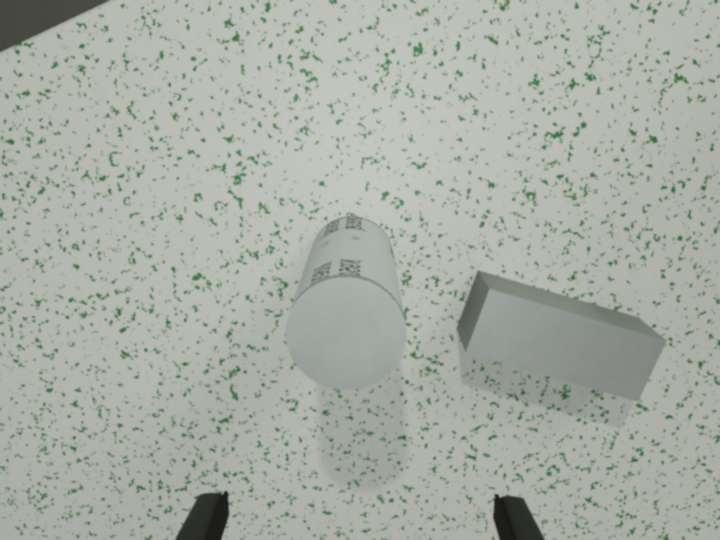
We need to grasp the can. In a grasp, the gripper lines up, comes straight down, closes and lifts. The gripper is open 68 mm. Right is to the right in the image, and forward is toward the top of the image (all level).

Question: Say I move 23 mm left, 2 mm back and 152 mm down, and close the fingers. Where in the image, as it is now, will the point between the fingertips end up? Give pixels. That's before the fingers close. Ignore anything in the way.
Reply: (315, 309)

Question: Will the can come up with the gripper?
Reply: No
